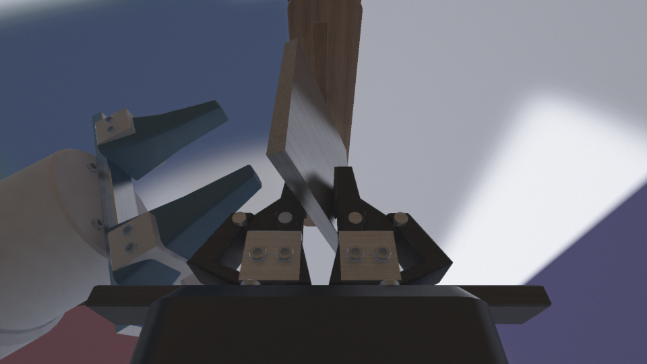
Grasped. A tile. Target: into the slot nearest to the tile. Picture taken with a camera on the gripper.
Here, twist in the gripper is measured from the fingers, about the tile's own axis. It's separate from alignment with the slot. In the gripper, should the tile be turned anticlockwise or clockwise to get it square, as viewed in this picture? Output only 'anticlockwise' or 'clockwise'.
clockwise
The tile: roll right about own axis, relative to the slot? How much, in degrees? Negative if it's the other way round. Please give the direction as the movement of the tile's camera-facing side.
-20.9
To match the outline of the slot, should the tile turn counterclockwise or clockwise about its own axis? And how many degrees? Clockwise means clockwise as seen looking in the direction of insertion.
clockwise, 20.9 degrees
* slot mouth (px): (319, 91)
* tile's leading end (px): (320, 104)
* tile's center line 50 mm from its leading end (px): (319, 177)
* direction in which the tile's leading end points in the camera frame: [0.00, -0.75, 0.66]
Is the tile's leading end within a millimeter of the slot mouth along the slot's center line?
no
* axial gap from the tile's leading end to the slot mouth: 13 mm
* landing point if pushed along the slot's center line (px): (320, 89)
